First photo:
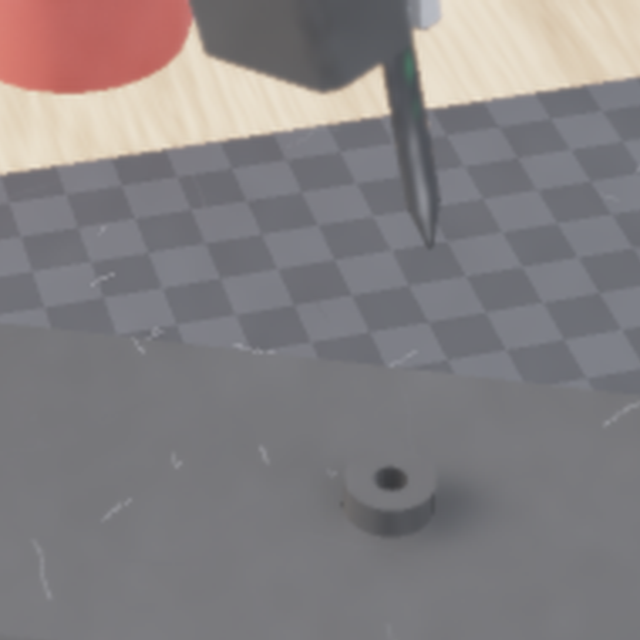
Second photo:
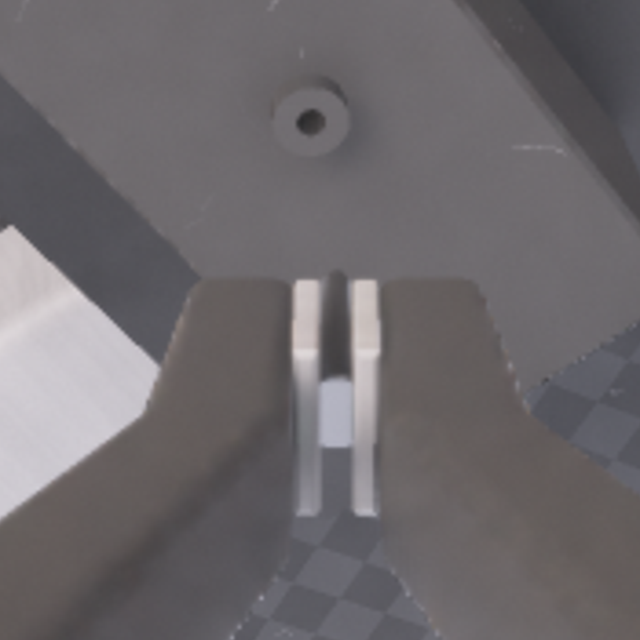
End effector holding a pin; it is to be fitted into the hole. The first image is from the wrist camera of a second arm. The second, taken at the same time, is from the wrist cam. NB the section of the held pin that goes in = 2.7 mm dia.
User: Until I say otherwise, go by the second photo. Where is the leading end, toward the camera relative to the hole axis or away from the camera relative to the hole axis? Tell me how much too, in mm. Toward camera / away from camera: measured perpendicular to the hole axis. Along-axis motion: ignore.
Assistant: 2.2 mm away
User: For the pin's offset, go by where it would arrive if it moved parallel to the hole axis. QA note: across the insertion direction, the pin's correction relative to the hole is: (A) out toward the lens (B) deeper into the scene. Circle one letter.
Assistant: A
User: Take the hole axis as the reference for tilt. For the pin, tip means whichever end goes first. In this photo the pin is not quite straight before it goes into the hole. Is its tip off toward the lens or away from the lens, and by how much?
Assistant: Away from the lens, 13°
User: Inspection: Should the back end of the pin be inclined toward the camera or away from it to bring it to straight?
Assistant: The back end should be inclined 13° away from the camera.
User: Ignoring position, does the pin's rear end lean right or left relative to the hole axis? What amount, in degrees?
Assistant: 4 degrees left
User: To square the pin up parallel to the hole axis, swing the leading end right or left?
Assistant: left
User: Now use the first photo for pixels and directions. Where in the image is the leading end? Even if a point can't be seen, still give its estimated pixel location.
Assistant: [430, 248]
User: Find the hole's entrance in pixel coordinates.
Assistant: [390, 478]
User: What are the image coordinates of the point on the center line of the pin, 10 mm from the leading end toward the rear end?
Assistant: [411, 131]
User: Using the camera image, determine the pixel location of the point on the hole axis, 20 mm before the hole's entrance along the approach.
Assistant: [405, 290]
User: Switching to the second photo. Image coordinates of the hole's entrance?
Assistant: [311, 122]
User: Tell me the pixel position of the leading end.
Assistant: [336, 270]
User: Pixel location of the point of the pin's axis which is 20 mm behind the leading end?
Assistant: [336, 355]
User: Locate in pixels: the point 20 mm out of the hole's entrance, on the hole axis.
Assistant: [330, 222]
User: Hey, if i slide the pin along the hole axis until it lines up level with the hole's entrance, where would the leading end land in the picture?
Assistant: [312, 141]
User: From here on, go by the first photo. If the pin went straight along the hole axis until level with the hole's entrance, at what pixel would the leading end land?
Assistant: [409, 490]
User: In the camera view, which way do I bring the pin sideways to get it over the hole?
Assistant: To the left
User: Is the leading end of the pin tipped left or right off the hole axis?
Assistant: right
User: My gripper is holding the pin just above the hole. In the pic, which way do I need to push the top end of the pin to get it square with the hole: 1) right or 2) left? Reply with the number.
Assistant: 1
